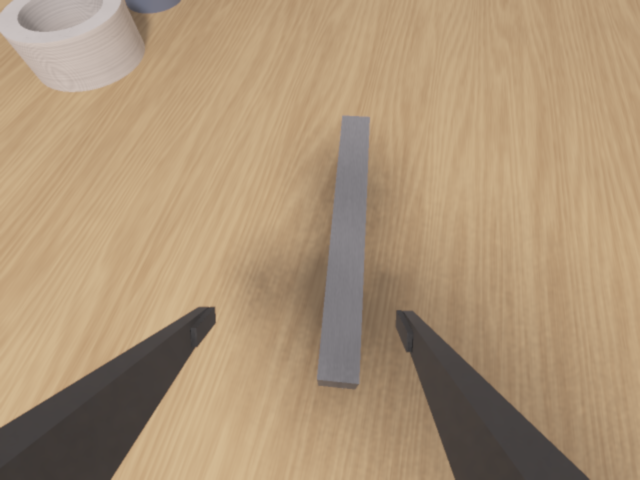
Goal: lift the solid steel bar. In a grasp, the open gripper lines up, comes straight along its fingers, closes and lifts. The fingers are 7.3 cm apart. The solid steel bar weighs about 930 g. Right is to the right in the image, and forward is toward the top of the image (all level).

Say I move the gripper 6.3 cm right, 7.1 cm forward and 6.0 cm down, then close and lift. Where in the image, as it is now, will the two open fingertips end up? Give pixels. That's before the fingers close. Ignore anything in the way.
(353, 235) and (465, 237)

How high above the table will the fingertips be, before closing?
2.0 cm

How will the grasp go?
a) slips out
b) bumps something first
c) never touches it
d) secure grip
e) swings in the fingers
b

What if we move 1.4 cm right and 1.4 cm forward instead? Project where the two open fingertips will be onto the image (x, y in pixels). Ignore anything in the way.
(254, 281) and (425, 284)
